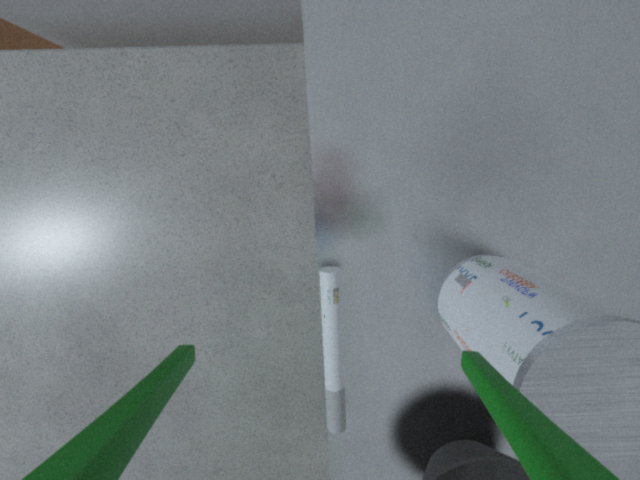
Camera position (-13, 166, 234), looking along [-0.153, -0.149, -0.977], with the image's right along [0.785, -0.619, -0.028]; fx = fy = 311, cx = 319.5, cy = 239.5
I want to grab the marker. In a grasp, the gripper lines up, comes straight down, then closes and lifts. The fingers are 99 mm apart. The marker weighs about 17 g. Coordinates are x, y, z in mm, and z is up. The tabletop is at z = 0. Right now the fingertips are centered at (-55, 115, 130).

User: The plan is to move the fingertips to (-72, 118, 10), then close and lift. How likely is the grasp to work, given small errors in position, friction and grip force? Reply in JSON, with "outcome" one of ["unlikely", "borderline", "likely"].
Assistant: {"outcome": "borderline"}

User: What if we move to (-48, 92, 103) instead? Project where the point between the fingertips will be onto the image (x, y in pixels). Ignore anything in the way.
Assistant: (367, 347)

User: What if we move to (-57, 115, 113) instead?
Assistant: (323, 335)

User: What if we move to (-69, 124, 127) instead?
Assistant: (281, 355)

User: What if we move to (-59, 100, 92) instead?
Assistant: (338, 337)
